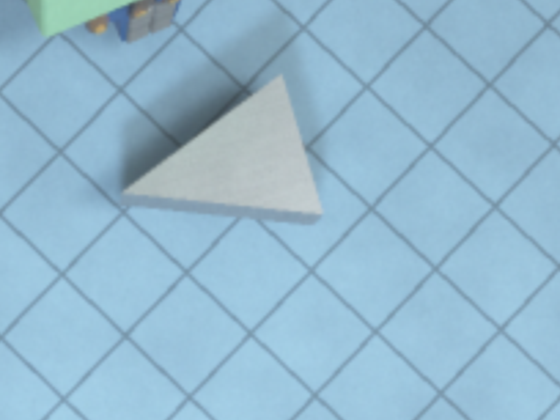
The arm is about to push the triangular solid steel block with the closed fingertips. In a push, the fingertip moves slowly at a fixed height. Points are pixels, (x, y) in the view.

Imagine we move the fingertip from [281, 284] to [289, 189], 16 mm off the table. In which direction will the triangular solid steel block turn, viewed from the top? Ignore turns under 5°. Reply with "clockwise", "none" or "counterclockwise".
counterclockwise
